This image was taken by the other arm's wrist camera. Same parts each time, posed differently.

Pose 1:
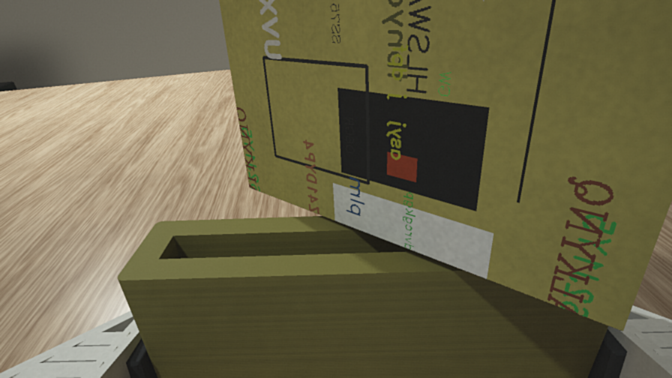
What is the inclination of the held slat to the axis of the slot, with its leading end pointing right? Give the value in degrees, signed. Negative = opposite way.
0
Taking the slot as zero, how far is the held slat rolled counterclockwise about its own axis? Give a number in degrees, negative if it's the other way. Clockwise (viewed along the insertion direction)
-39
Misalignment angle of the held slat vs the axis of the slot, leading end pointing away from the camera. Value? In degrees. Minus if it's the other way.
-3
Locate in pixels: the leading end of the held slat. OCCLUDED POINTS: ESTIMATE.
(387, 233)
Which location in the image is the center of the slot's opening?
(367, 240)

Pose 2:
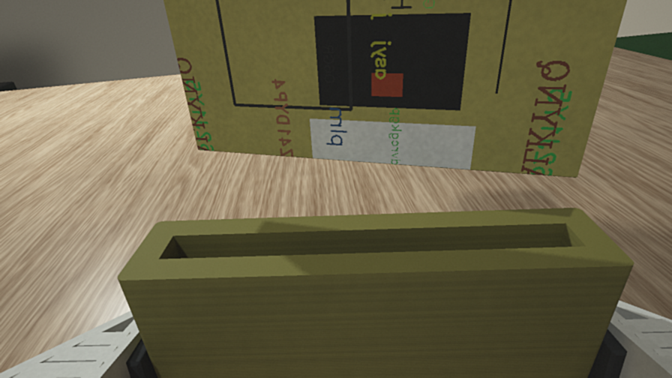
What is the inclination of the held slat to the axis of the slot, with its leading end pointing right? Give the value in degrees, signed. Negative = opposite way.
0
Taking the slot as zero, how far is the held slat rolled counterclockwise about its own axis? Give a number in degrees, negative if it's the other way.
-15
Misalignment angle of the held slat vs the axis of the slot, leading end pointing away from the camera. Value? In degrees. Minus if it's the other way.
0
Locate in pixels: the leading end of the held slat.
(367, 158)
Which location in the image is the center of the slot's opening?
(367, 240)

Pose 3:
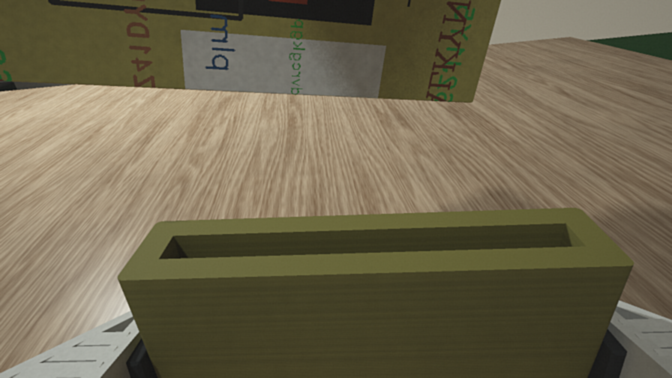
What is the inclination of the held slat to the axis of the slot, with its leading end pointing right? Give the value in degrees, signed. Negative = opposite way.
-9
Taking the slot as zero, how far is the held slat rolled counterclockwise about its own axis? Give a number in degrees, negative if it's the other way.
+12
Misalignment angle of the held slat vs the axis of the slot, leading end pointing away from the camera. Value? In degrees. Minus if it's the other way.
+1
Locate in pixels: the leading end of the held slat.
(257, 89)
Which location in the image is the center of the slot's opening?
(367, 240)

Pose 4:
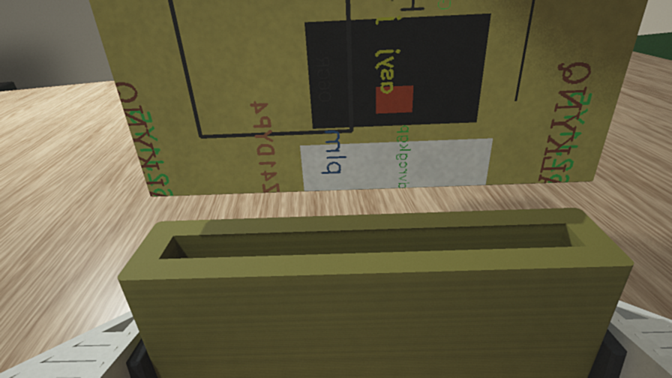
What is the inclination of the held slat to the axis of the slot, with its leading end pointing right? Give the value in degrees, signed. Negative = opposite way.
0
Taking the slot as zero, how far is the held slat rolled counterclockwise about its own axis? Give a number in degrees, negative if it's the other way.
0
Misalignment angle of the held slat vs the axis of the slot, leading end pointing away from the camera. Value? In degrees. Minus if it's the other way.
0
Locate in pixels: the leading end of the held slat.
(367, 183)
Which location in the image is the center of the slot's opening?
(367, 240)

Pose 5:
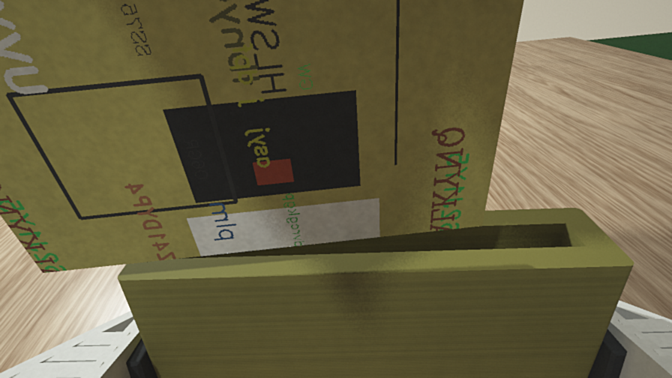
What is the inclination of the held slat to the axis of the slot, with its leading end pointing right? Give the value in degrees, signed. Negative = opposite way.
+2
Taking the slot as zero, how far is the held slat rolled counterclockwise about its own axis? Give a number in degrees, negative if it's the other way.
+4
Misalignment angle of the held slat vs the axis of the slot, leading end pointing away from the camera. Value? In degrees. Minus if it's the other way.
+7
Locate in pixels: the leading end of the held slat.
(265, 240)
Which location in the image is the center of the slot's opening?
(367, 240)

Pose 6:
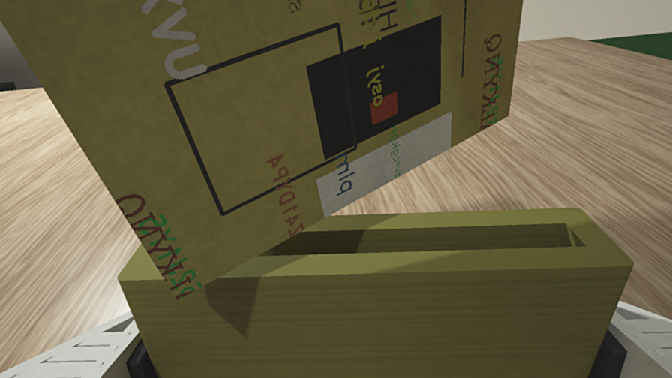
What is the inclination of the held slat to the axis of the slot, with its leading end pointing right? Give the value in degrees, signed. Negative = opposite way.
+6
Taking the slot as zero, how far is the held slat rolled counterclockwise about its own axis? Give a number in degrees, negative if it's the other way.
+33
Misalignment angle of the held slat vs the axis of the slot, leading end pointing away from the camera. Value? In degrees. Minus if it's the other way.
+9
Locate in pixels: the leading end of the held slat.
(366, 186)
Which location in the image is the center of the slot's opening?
(367, 240)

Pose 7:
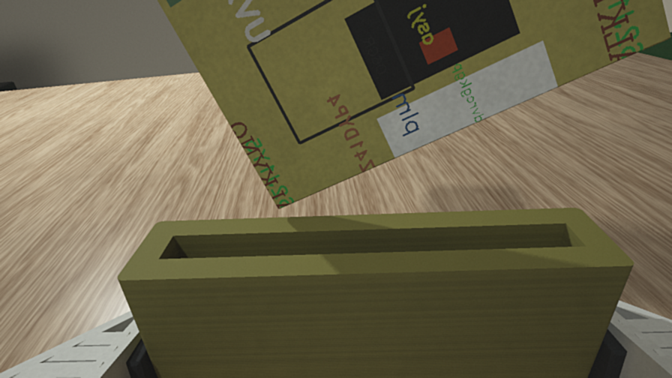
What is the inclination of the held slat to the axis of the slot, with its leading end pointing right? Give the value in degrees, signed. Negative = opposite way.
+26
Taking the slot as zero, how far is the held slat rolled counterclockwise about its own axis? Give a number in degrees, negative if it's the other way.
-4
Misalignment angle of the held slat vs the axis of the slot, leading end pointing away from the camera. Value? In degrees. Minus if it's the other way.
-7
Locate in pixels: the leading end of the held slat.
(447, 132)
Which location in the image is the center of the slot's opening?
(367, 240)

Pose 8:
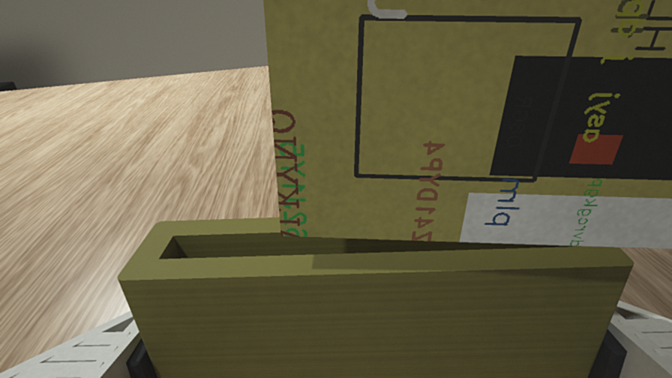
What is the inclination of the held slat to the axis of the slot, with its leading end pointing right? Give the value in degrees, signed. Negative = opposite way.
-3
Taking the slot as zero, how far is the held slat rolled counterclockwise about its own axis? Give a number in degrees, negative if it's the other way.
-2
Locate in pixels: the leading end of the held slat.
(527, 236)
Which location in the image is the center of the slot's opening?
(367, 240)
